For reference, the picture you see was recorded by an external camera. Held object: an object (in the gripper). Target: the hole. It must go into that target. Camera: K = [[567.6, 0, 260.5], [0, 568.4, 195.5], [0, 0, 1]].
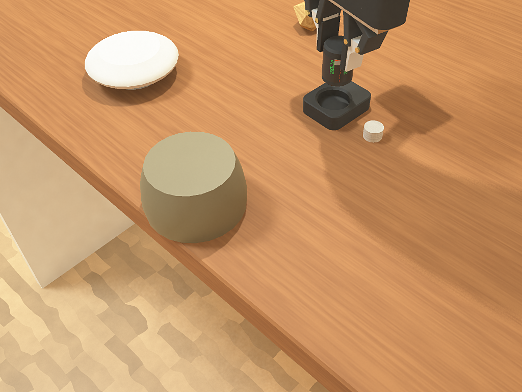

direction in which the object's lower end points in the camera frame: [0.02, 0.67, 0.74]
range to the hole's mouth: 55.4 cm
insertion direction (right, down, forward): [0.02, 0.67, 0.74]
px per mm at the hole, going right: 1.1
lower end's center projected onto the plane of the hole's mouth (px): (335, 97)
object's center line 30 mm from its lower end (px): (339, 50)
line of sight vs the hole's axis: 52°
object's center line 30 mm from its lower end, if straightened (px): (339, 50)
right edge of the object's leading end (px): (350, 79)
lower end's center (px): (336, 78)
